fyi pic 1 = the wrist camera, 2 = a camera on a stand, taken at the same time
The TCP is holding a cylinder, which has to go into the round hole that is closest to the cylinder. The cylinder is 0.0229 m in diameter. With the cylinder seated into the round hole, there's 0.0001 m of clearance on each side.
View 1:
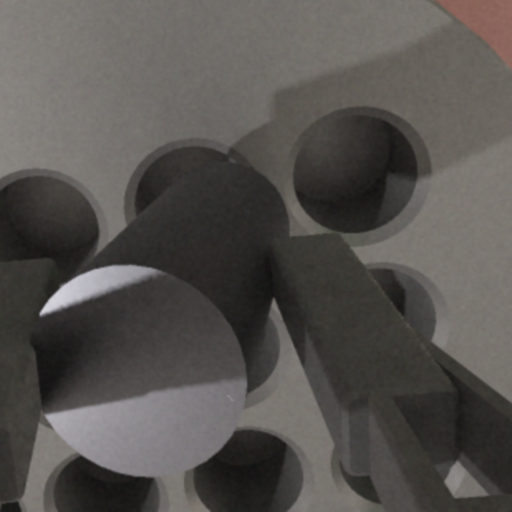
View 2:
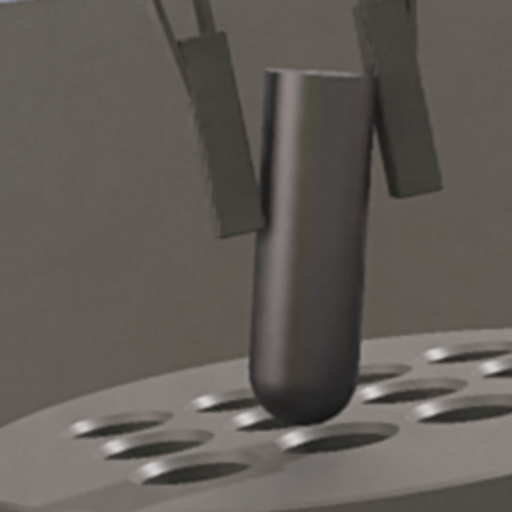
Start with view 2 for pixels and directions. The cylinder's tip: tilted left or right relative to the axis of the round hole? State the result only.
left
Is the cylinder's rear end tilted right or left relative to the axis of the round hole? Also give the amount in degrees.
11.7° right
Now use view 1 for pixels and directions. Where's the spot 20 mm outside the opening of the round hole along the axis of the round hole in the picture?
(196, 241)
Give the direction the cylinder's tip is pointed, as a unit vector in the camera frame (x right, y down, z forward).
[0.26, -0.19, 0.95]
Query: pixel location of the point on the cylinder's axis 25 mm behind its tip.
(209, 248)
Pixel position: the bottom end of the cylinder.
(231, 212)
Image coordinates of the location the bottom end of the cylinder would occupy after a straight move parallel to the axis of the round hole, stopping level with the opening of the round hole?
(230, 206)
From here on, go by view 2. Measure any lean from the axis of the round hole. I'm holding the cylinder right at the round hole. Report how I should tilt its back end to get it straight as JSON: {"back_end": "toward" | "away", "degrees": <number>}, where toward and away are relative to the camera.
{"back_end": "away", "degrees": 2.1}
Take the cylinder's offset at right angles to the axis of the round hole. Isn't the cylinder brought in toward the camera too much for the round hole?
Yes
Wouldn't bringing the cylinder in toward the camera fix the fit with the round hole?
No
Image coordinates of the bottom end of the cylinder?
(300, 424)
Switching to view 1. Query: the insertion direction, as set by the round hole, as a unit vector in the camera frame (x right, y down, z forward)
[0.07, -0.26, 0.96]
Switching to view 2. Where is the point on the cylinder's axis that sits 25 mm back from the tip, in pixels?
(307, 304)
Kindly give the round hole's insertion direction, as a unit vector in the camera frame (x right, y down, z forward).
[0.15, 0.99, 0.00]
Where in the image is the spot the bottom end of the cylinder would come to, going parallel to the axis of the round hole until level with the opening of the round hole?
(303, 442)
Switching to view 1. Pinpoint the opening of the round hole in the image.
(194, 207)
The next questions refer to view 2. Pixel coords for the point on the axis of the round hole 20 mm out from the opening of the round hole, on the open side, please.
(320, 341)
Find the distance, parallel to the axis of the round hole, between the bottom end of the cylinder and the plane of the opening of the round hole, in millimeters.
3.8 mm
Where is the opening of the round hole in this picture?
(335, 437)
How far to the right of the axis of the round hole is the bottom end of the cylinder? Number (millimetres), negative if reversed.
-6.7
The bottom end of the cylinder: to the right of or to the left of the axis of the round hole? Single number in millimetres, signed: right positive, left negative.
-6.7
